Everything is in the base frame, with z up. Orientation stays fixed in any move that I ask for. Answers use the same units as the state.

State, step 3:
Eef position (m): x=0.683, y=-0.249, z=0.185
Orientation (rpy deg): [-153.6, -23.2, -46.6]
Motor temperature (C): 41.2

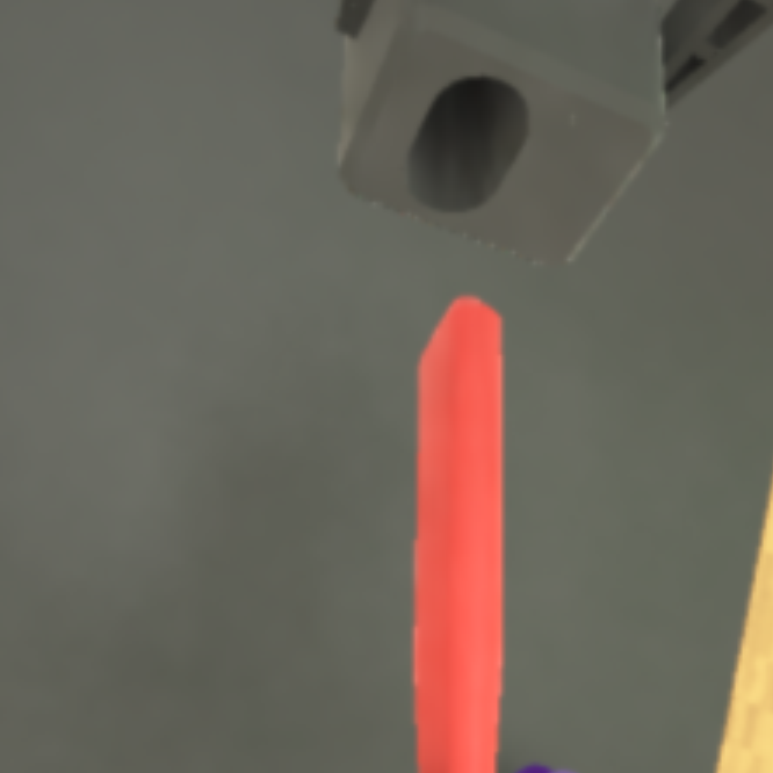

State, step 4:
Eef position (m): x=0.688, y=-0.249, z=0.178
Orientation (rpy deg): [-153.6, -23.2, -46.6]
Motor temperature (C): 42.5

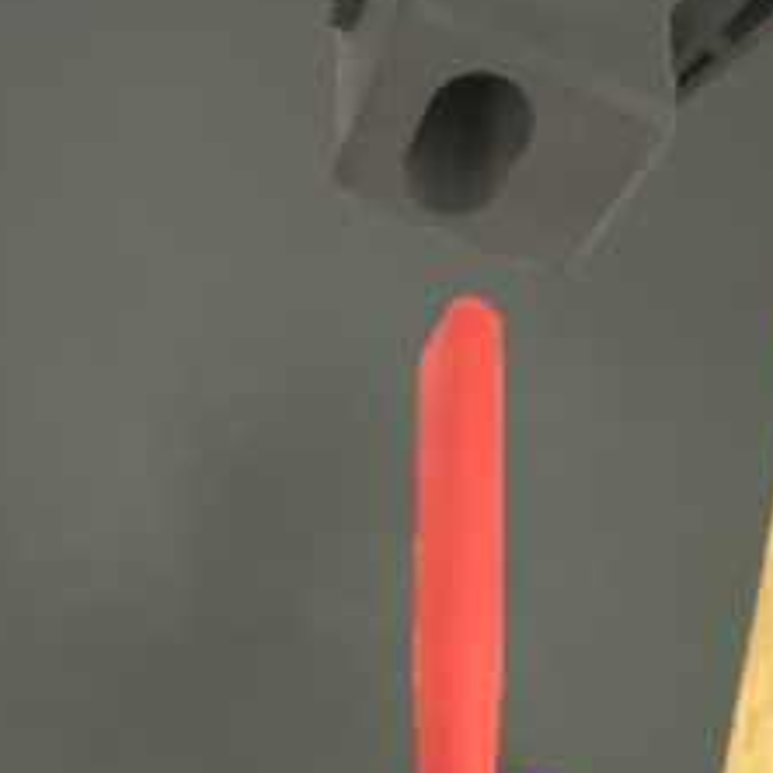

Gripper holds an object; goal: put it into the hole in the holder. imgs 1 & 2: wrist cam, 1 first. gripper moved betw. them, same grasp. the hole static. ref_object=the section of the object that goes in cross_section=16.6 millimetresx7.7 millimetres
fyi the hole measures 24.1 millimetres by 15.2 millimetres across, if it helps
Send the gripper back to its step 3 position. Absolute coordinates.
x=0.683, y=-0.249, z=0.185
